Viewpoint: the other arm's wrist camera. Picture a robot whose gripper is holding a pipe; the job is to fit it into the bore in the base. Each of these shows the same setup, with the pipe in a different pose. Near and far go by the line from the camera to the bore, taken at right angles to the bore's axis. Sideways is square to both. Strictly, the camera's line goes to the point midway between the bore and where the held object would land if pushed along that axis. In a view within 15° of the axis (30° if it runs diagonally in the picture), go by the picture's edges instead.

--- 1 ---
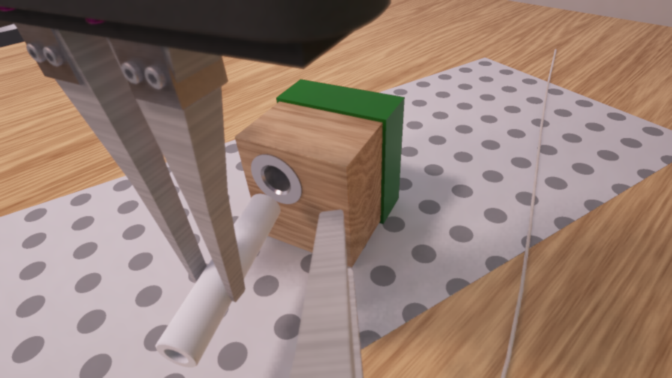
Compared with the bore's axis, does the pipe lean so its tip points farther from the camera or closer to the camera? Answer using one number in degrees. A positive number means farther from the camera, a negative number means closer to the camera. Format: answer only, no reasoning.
+8
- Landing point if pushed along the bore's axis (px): (285, 185)
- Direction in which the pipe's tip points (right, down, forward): [0.26, -0.63, 0.73]

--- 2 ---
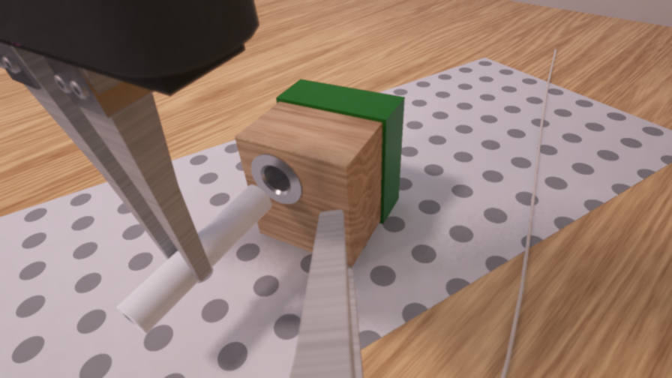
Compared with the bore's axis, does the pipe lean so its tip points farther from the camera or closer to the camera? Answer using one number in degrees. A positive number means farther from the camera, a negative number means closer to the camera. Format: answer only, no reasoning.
-7
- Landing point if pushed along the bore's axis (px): (273, 182)
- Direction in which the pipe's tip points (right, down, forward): [0.54, -0.62, 0.58]
